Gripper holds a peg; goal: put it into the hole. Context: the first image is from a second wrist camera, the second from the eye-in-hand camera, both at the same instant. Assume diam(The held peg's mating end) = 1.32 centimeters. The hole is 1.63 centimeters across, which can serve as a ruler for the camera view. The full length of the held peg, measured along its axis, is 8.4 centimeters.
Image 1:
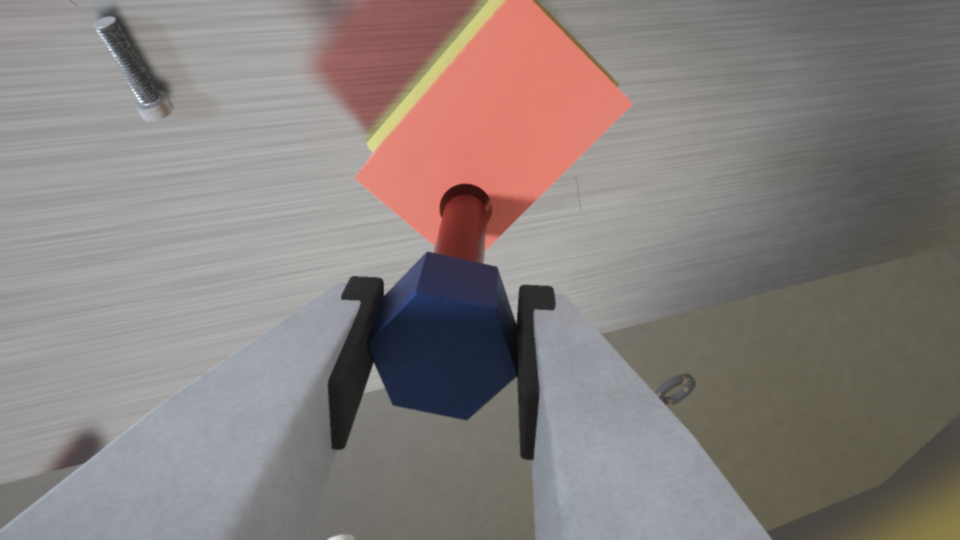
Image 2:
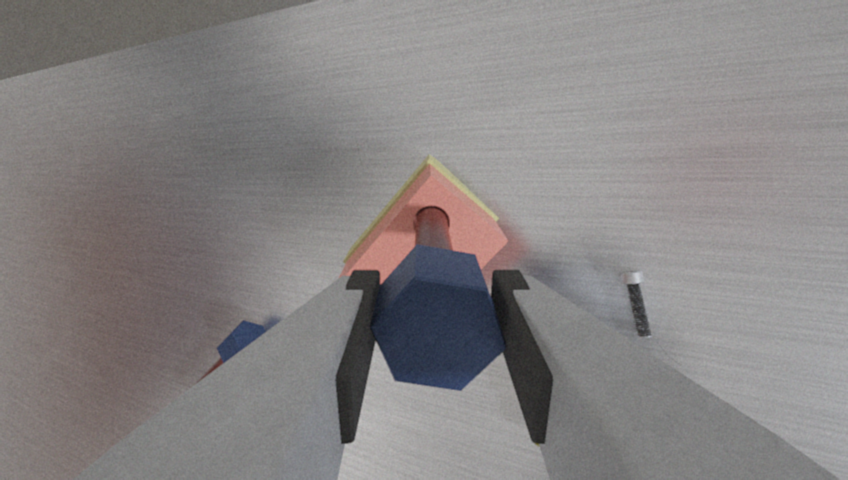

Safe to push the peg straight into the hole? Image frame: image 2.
Yes. It's lined up and straight, so push it straight in.
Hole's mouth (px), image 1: (465, 209)
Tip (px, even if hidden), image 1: (465, 214)
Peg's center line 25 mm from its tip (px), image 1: (460, 244)
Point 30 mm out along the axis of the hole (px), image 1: (459, 245)
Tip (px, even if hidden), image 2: (431, 222)
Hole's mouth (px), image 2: (431, 223)
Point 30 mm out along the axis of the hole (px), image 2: (433, 248)
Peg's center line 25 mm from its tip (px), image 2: (432, 242)
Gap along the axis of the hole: 2.0 mm
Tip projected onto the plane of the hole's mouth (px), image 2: (431, 221)
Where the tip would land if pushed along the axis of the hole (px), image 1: (465, 212)
